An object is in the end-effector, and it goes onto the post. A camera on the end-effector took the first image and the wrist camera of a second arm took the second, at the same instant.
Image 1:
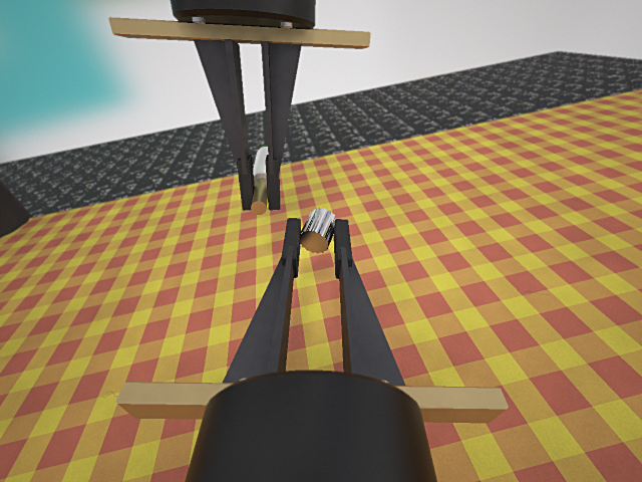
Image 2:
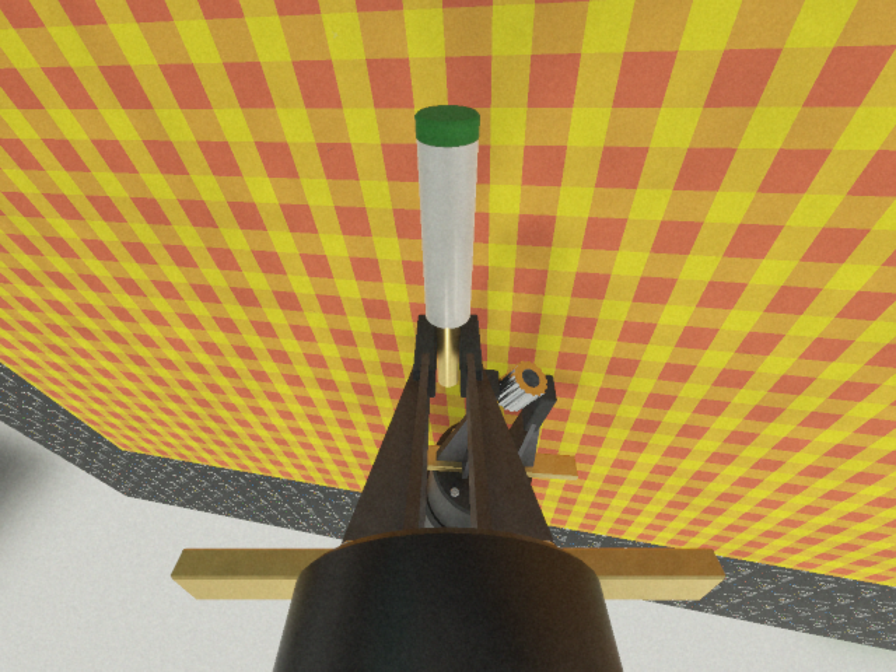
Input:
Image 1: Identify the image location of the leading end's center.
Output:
[323, 219]
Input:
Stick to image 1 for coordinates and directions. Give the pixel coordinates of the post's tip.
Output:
[258, 208]
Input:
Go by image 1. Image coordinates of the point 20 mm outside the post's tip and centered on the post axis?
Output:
[256, 227]
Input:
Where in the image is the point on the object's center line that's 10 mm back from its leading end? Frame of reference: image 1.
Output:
[317, 232]
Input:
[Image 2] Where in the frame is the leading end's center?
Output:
[530, 378]
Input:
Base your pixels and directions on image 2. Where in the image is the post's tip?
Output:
[448, 378]
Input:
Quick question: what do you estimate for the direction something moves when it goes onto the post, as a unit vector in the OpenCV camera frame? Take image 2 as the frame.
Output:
[0.00, -0.73, -0.68]
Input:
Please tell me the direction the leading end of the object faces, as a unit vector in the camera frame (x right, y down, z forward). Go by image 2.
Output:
[0.39, -0.51, -0.77]
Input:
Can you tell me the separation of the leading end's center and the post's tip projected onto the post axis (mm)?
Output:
5.4
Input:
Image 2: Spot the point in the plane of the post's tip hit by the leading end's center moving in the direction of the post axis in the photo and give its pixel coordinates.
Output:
[532, 369]
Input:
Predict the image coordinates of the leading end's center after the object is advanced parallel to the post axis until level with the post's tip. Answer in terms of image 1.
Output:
[322, 215]
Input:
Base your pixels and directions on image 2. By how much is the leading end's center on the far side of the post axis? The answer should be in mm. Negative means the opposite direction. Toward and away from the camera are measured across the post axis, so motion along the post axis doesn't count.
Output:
10.5
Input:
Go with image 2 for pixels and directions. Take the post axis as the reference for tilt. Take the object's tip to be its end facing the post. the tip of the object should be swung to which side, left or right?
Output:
left
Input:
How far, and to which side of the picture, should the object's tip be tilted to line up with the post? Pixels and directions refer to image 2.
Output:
25° to the left
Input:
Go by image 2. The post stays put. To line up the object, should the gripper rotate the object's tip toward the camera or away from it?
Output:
Rotate the tip 10° away from the camera.
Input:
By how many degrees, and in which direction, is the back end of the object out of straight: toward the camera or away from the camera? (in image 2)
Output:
10°, away from the camera
